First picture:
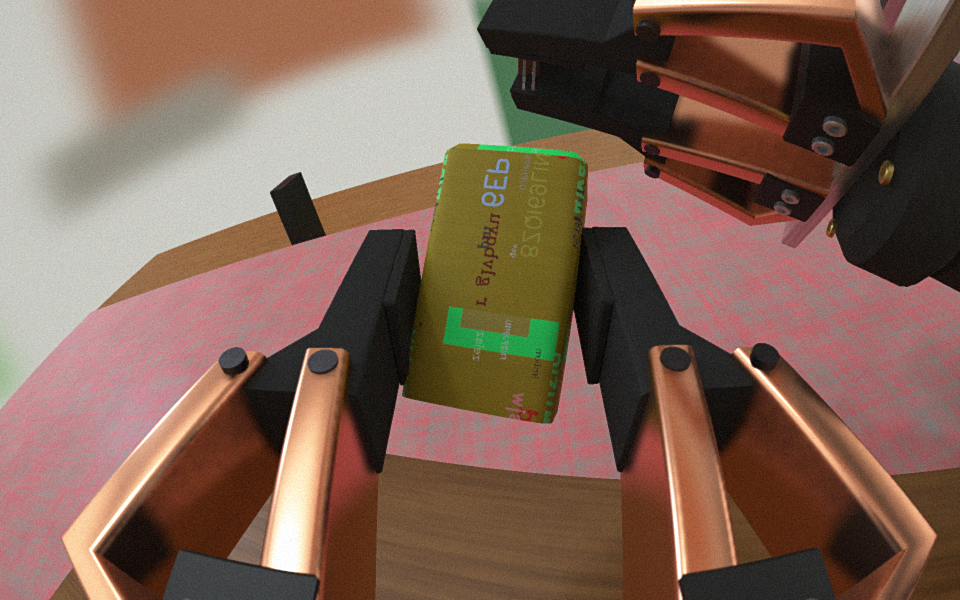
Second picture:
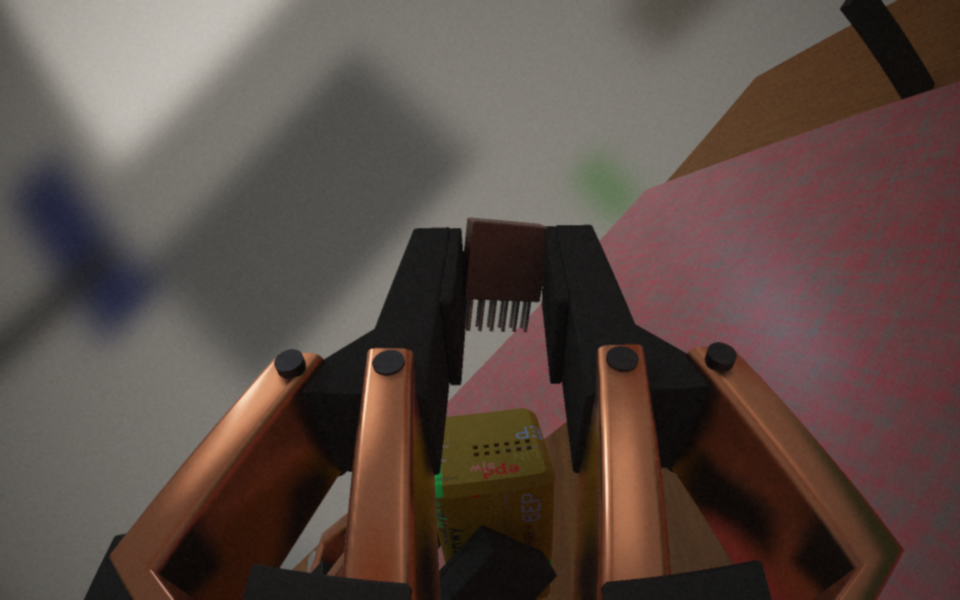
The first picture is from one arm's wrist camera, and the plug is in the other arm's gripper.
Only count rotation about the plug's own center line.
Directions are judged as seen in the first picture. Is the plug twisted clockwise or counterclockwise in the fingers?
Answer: clockwise

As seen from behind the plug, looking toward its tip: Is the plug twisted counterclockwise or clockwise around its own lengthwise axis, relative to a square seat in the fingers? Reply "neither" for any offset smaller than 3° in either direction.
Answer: counterclockwise

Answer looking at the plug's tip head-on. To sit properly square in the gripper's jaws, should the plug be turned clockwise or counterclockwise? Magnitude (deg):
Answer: counterclockwise, 16°

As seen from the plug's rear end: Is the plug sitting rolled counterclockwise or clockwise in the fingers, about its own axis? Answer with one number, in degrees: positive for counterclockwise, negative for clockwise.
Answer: +16
